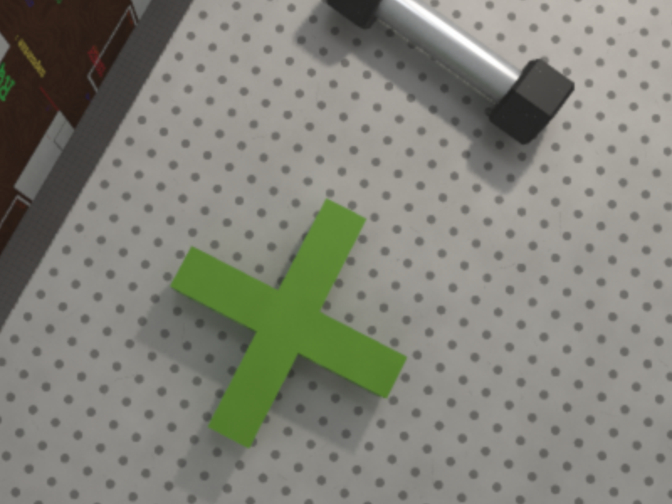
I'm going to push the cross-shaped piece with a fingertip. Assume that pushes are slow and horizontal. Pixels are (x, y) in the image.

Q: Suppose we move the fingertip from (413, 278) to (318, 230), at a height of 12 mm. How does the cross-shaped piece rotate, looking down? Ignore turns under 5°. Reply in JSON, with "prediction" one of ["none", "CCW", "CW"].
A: {"prediction": "CCW"}

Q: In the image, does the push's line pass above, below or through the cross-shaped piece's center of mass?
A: Above it

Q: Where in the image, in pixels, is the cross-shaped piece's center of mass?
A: (287, 322)

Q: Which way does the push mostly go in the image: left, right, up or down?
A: left
